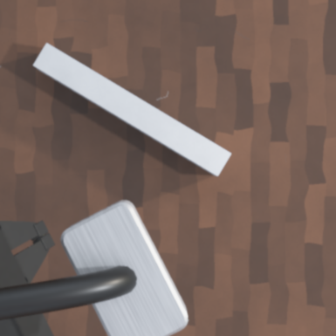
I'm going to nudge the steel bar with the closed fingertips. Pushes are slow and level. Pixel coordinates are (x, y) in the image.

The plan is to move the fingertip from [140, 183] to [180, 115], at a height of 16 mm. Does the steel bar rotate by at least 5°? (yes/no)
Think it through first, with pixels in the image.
In the image, it goes mostly up.
The center of mass is at [132, 110].
The push's line passes right of the center of mass.
Pushing up, right of the center of mass, turns it counterclockwise.
Answer: yes
